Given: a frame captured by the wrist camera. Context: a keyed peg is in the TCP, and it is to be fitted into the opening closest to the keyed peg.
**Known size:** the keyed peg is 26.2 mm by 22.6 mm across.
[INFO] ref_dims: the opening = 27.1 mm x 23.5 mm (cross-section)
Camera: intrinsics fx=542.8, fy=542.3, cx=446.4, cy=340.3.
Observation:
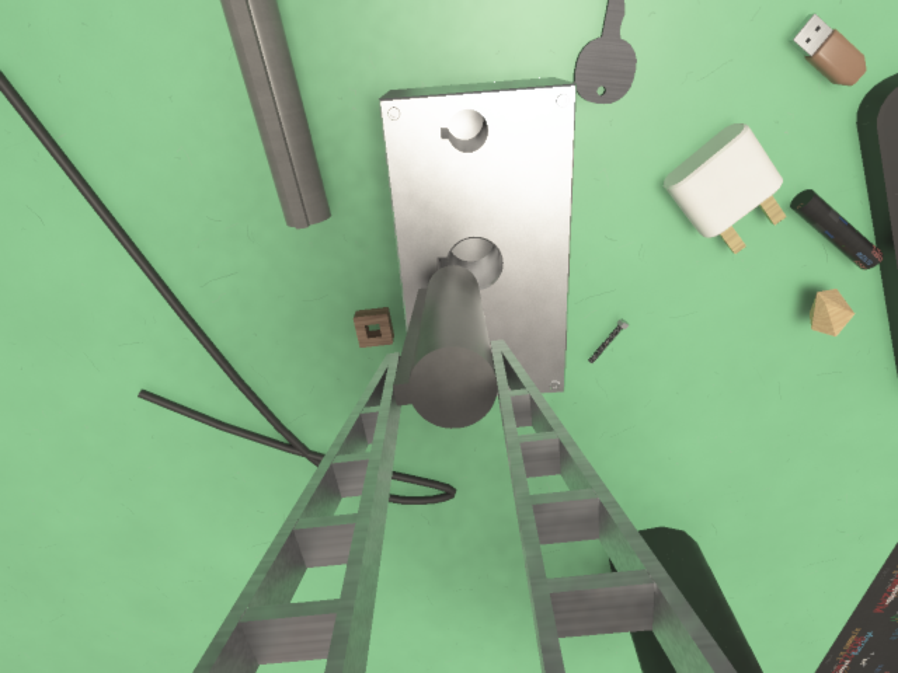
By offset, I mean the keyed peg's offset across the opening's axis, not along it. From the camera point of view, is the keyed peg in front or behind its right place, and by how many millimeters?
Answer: Behind, 8.3 mm

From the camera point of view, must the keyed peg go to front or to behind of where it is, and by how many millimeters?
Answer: To front, 8.3 mm

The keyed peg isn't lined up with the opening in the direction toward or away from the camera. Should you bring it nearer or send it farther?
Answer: Nearer

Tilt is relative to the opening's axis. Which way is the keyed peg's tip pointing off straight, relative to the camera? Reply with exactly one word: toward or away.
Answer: away

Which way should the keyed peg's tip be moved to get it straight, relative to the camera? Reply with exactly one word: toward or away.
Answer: toward

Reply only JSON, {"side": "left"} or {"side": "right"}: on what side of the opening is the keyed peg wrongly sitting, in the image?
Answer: {"side": "left"}

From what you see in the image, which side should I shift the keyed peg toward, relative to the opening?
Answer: The right

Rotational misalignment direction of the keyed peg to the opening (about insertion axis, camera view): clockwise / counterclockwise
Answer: counterclockwise

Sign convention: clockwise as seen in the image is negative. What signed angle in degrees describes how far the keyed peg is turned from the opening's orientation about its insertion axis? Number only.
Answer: 3.7
